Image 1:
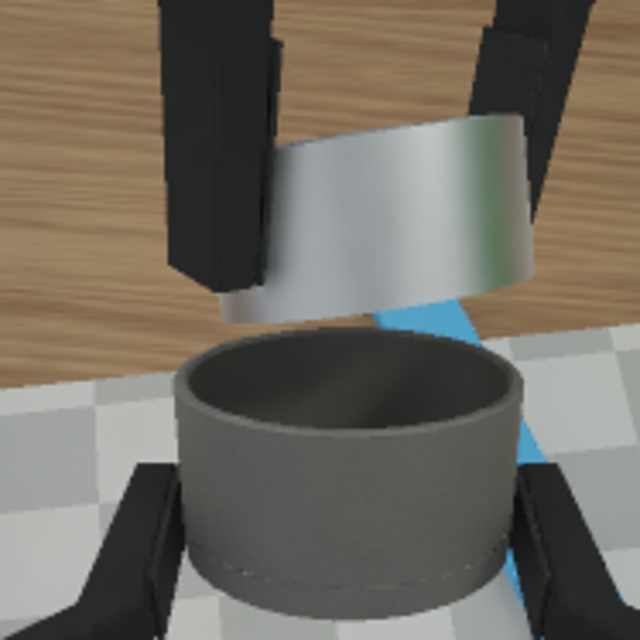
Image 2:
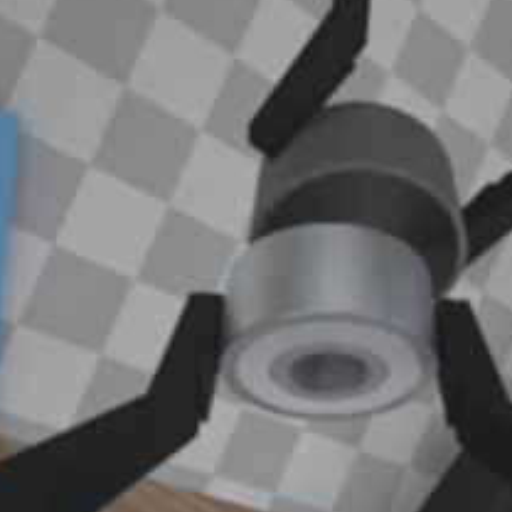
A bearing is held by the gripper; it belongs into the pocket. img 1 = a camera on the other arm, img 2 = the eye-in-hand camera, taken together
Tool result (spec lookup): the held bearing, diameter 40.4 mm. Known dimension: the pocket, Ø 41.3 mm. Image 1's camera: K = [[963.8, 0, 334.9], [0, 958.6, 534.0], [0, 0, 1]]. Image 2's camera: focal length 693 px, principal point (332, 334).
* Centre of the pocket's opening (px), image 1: (348, 371)
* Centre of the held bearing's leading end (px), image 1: (376, 294)
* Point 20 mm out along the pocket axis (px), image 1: (349, 210)
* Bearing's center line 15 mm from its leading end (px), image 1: (360, 173)
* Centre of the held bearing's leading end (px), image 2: (328, 292)
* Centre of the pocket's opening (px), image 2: (357, 259)
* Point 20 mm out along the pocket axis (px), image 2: (359, 328)
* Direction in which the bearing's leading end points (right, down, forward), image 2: [-0.01, -0.84, 0.54]
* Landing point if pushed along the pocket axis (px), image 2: (328, 263)
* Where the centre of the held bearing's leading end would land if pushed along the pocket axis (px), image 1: (375, 360)

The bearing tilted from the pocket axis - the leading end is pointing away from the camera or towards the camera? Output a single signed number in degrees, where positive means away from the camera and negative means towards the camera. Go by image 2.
-12

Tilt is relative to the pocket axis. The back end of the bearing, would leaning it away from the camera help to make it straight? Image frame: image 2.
No
